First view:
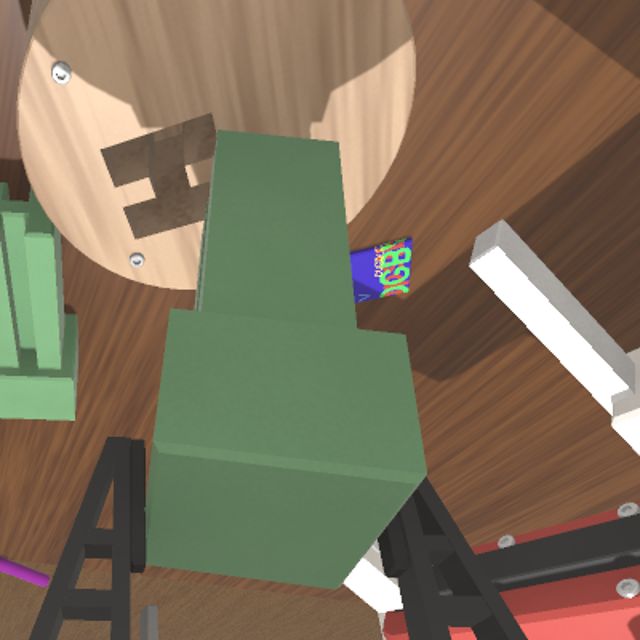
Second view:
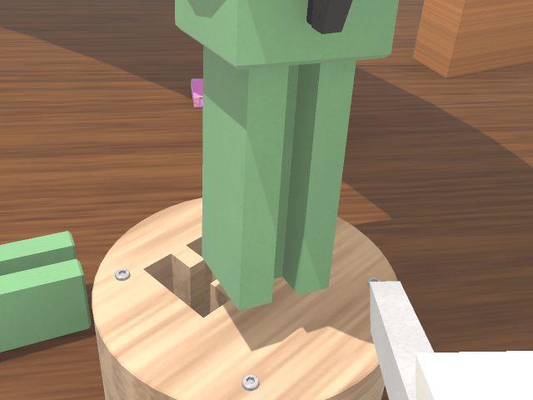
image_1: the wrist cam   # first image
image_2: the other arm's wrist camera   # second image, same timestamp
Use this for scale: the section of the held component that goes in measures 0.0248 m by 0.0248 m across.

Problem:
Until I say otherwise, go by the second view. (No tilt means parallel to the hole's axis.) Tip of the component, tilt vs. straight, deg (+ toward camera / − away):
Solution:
8°
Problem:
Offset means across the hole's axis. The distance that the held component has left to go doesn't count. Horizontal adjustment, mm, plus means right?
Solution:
-15.4 mm
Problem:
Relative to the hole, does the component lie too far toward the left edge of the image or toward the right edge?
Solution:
It lies too far toward the right edge.
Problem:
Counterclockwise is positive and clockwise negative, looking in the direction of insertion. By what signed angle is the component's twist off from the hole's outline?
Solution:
-21°
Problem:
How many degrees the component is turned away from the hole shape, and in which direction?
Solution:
21° clockwise
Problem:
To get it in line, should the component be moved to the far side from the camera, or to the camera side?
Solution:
To the far side from the camera, 15.2 mm.
